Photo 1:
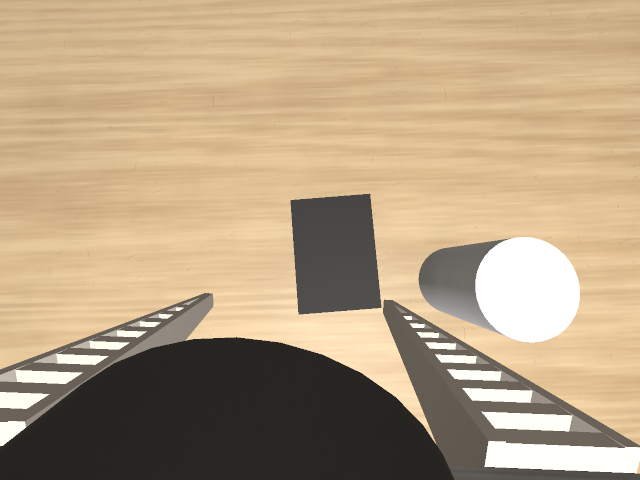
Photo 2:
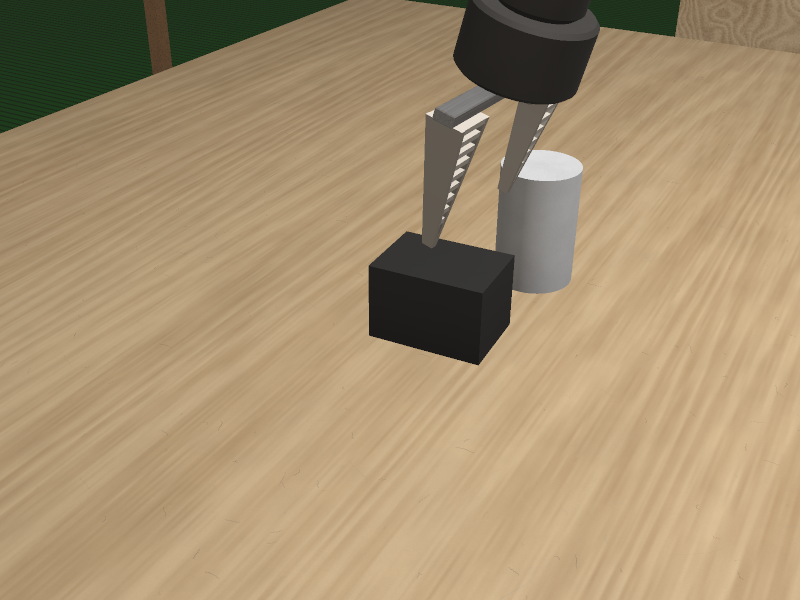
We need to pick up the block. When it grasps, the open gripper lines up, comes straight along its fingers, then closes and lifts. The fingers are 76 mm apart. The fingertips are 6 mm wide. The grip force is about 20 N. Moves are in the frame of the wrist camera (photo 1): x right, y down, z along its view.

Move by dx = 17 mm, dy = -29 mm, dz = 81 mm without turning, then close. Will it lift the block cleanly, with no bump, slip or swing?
Yes
